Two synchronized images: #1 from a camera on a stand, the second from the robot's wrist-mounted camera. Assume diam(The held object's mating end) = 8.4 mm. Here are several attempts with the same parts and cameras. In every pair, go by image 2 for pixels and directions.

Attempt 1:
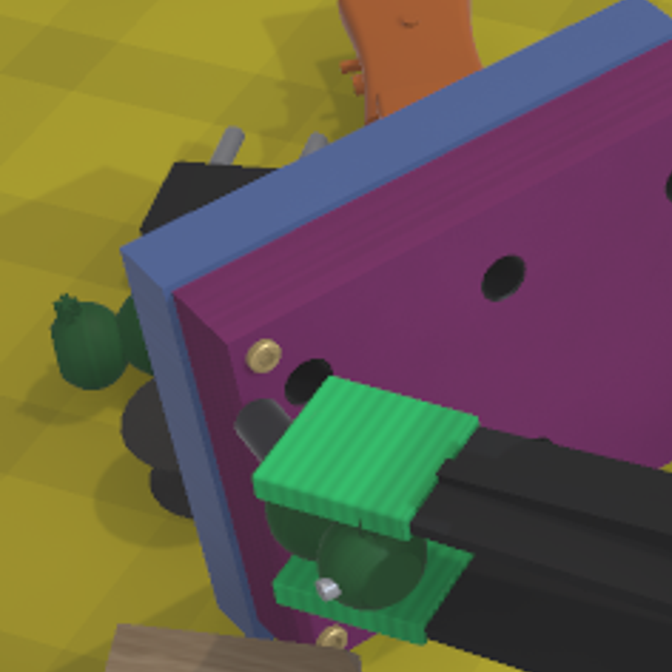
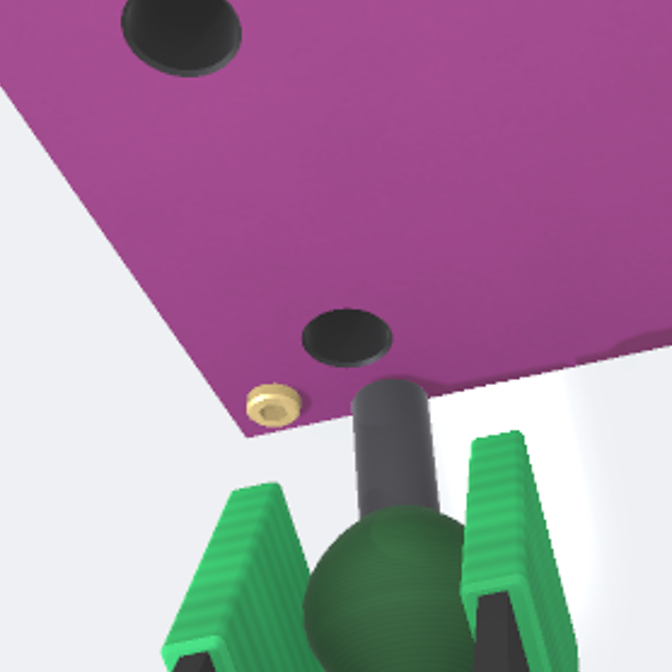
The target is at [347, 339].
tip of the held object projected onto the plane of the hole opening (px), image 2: [389, 396]
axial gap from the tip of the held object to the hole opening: 0.5 mm

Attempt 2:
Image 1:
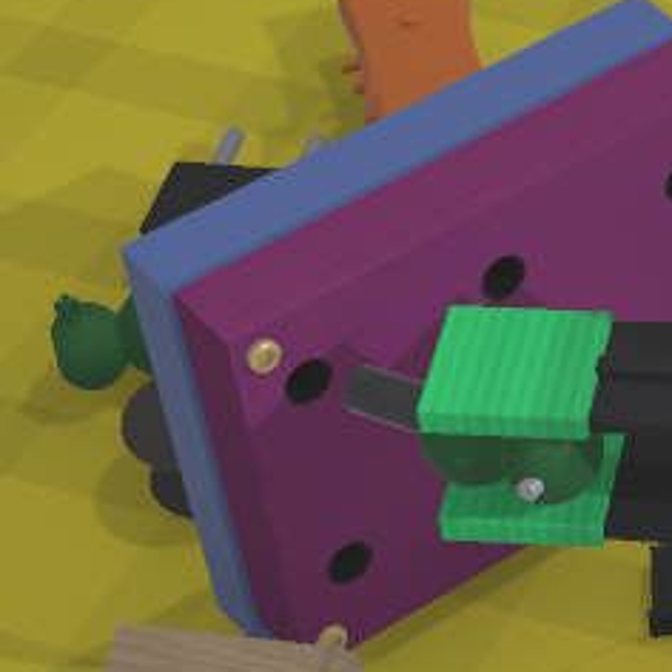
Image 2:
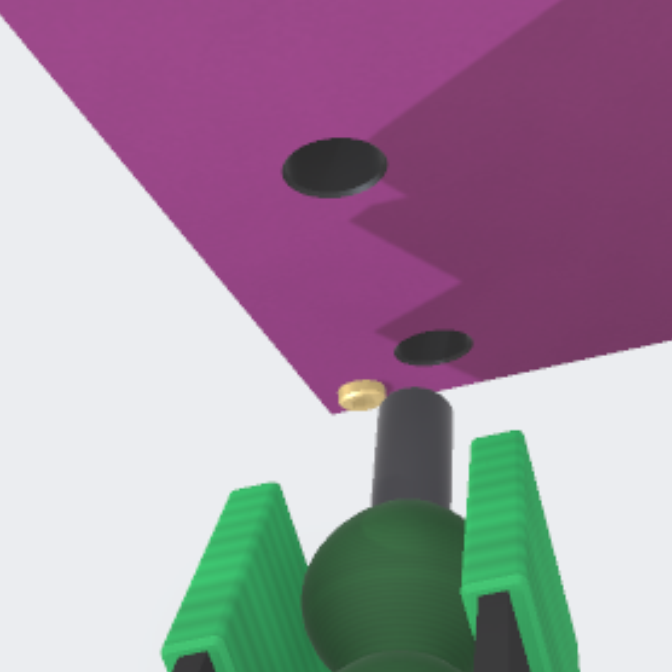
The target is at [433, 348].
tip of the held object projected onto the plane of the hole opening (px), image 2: [405, 337]
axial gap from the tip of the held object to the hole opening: 9.4 mm

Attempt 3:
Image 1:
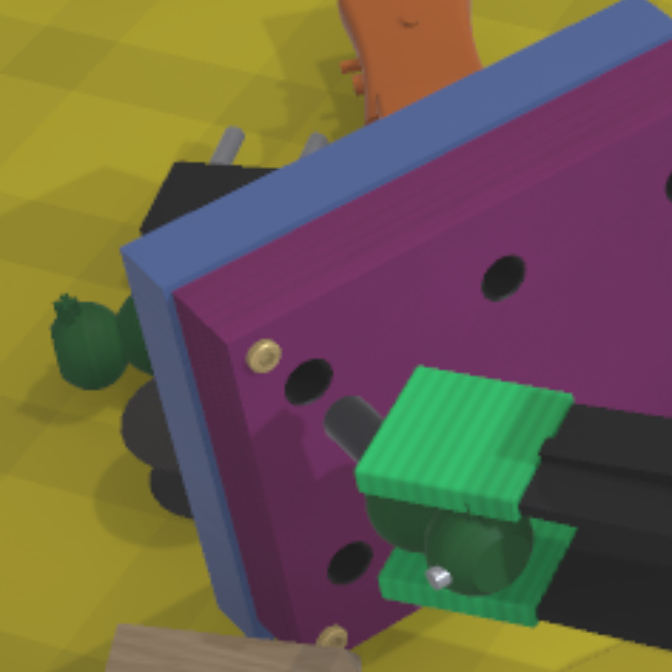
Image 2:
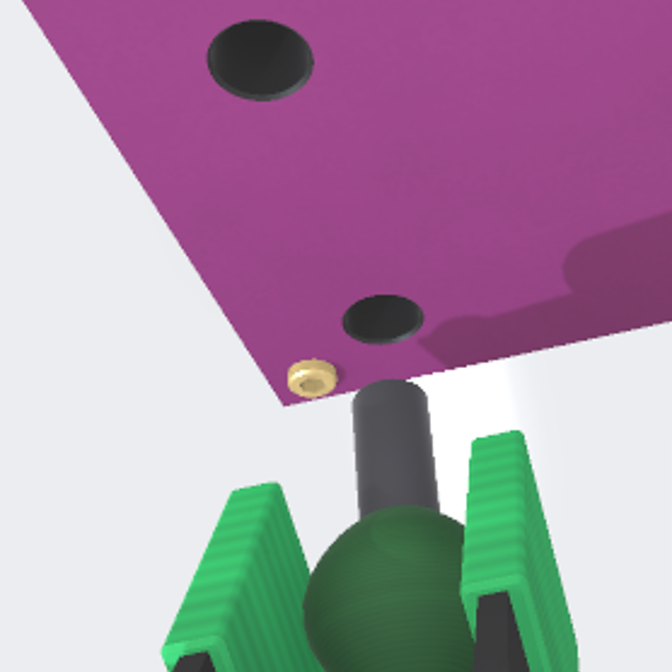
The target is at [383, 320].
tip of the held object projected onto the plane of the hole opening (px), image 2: [383, 320]
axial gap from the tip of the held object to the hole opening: 11.2 mm

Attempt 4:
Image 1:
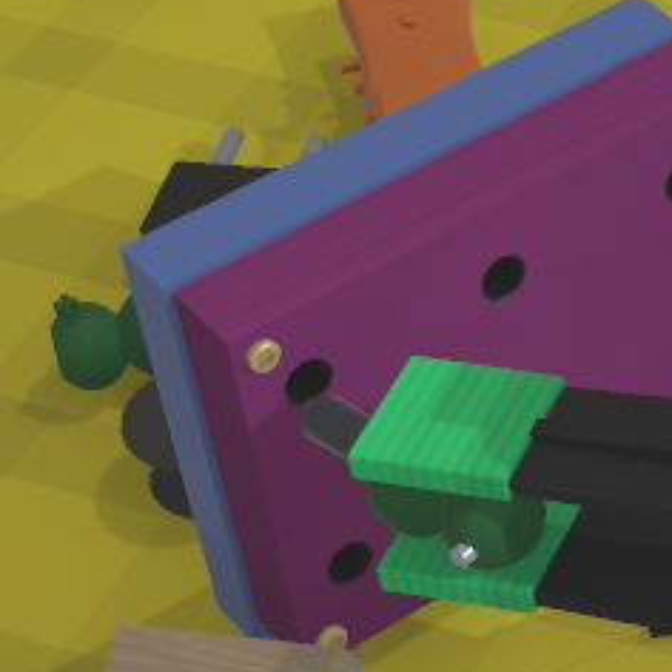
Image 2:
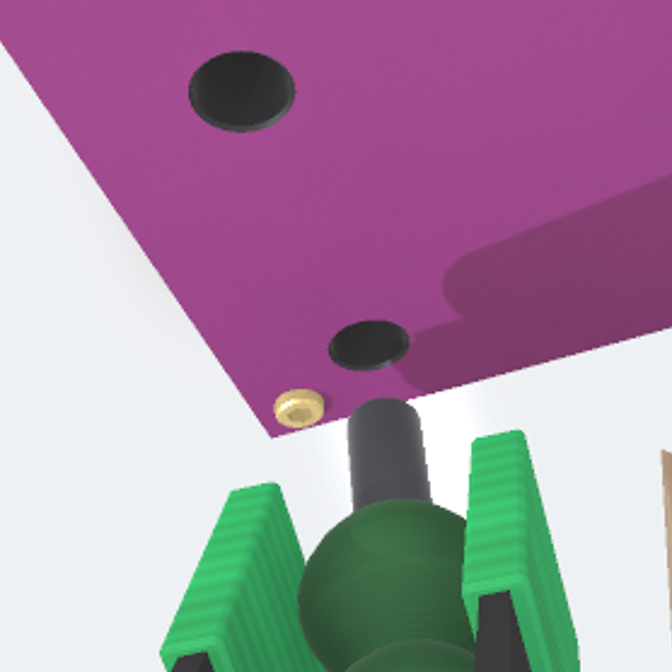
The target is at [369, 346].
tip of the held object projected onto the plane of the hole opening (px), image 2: [373, 362]
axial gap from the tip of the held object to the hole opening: 8.8 mm

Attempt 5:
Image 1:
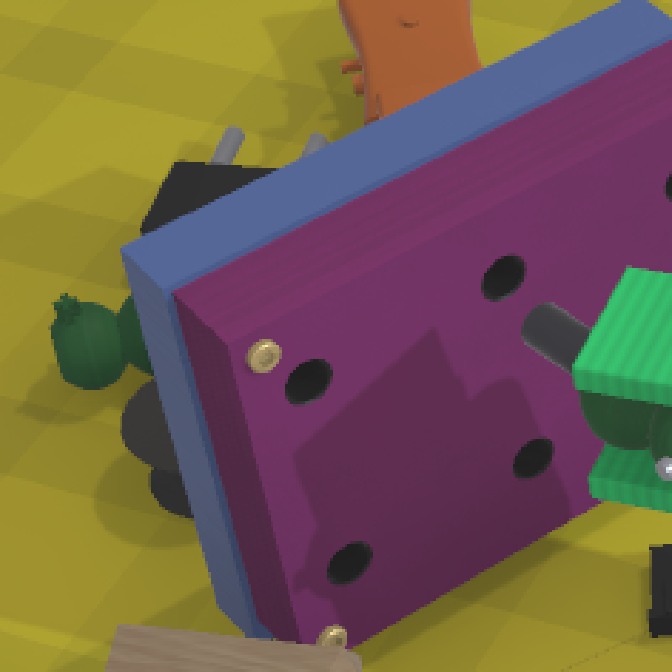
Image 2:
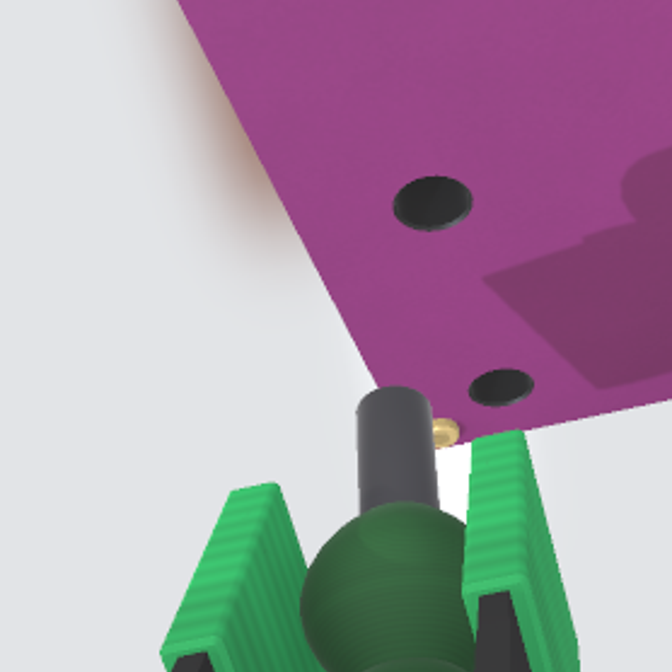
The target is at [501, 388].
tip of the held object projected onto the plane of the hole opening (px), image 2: [380, 256]
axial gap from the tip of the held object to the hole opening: 22.4 mm

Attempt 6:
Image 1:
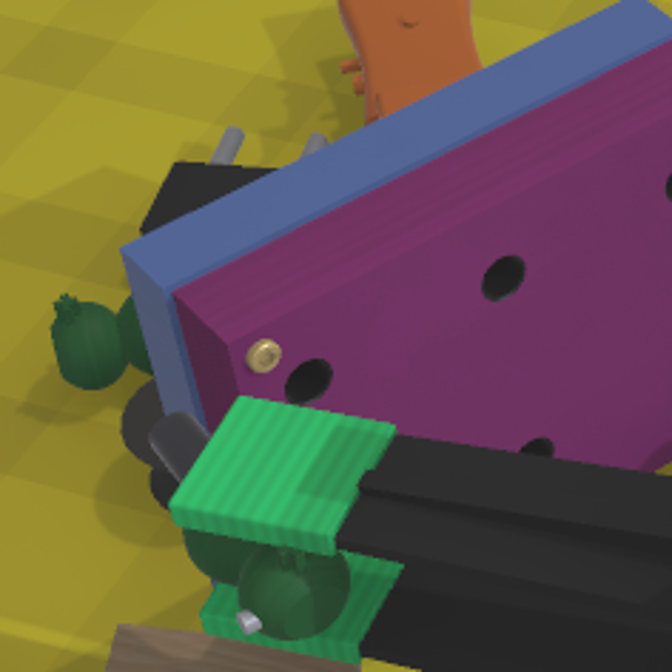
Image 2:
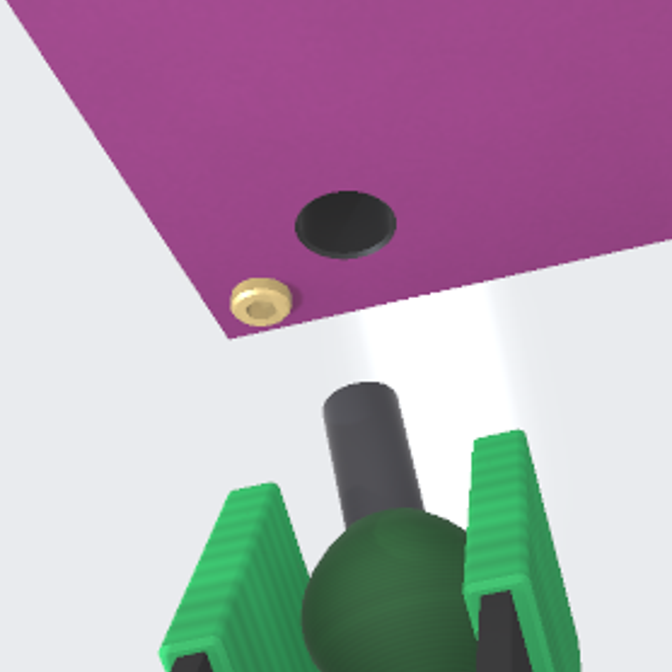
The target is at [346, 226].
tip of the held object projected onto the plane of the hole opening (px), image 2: [358, 389]
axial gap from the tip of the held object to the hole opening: 1.7 mm
